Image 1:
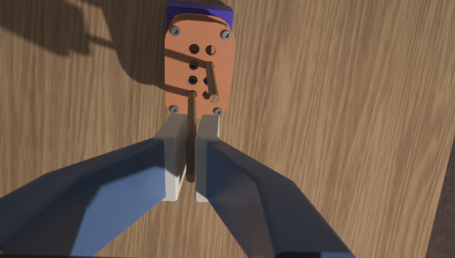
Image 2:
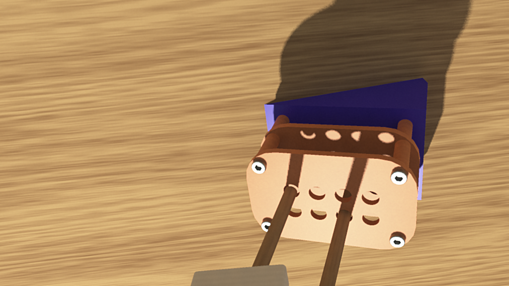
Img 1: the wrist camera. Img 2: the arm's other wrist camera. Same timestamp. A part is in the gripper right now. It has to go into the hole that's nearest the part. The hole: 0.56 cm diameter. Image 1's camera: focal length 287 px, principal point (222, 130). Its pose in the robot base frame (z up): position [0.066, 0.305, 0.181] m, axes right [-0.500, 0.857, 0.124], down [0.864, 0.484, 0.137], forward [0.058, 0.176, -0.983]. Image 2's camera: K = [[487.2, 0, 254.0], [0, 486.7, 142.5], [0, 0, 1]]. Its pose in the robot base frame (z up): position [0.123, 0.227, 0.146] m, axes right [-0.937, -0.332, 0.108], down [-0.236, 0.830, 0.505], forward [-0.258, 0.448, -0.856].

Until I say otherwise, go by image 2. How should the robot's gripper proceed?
It's lined up and straight, so guide it straight in.

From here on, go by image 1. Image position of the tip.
(191, 94)

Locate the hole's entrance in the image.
(191, 94)

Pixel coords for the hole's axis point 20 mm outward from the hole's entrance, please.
(192, 111)

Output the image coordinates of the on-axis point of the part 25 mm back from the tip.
(191, 116)

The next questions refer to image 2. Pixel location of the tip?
(291, 191)

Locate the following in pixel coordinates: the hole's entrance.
(291, 191)

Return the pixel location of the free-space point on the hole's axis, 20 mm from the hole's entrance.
(275, 231)

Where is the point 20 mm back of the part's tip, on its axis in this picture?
(274, 231)

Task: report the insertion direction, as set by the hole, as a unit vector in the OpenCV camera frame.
[0.31, -0.53, 0.79]

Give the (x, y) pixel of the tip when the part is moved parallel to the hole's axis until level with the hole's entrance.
(291, 190)

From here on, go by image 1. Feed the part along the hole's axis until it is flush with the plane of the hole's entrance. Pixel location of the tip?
(191, 94)
